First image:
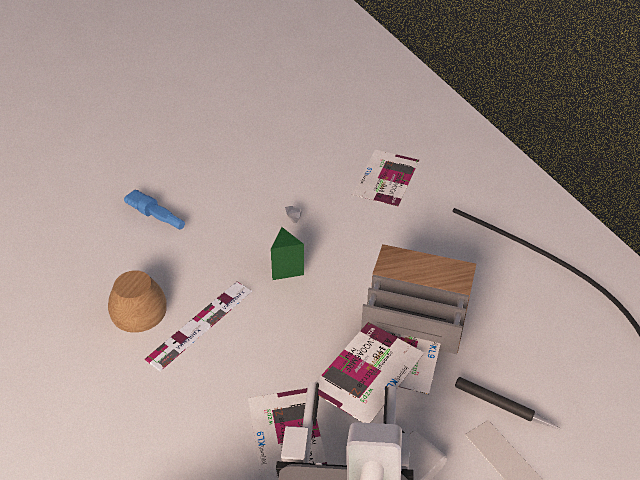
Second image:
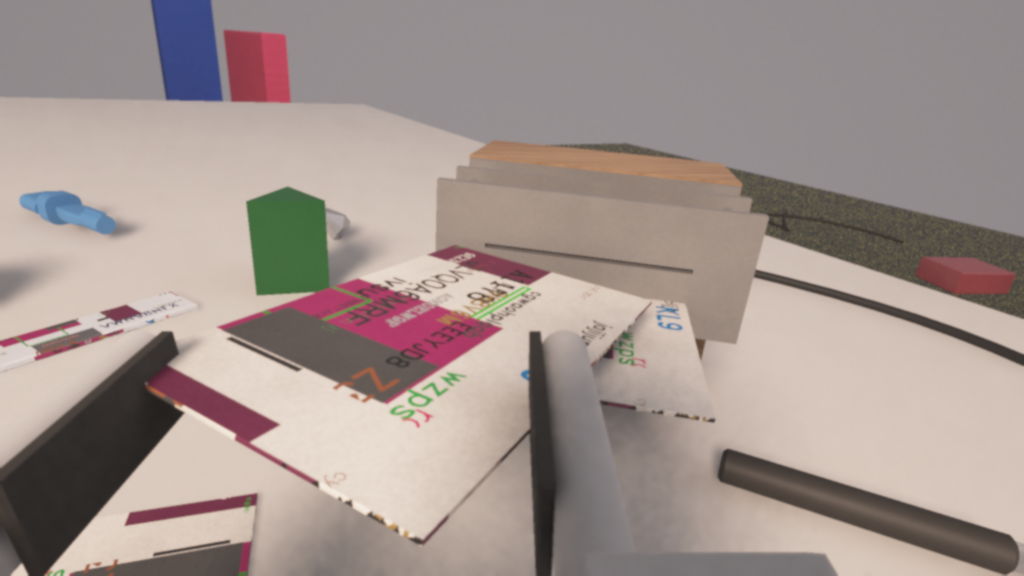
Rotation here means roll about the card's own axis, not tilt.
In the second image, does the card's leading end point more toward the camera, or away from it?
Away
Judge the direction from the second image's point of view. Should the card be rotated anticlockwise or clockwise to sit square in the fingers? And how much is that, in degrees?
Anticlockwise, 8°
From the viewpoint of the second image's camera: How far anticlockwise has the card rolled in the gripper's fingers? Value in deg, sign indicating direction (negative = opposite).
-8
